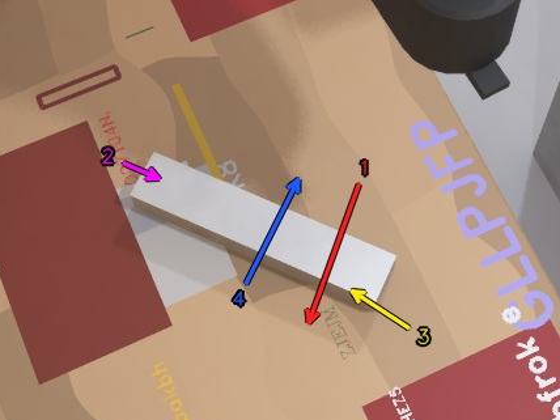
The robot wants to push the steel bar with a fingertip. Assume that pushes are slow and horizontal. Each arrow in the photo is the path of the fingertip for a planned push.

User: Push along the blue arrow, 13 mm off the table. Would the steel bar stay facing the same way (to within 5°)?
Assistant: No.
